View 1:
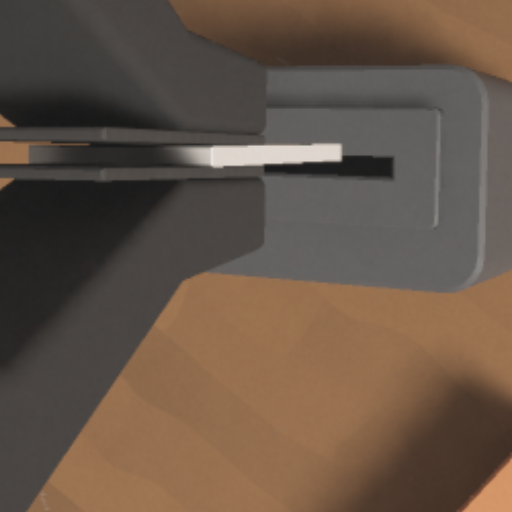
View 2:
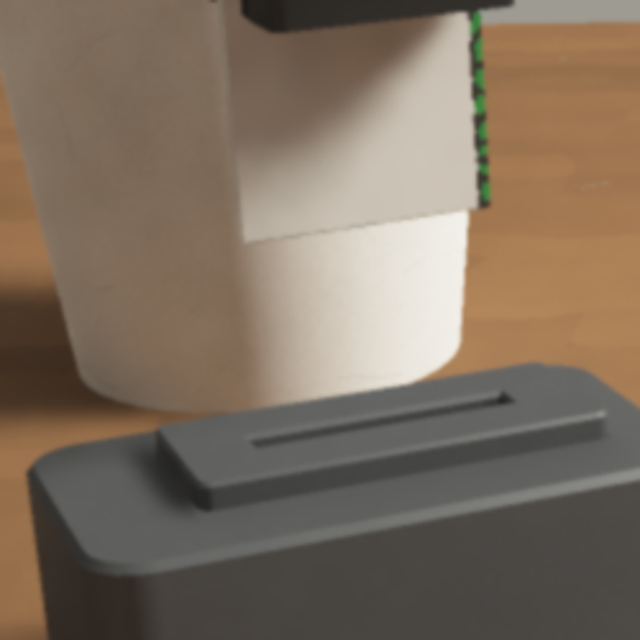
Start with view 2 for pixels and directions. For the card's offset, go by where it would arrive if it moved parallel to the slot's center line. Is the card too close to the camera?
No.
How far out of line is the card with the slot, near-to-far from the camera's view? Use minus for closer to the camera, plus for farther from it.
+2.0 mm
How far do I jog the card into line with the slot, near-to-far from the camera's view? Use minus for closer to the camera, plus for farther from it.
-2.0 mm
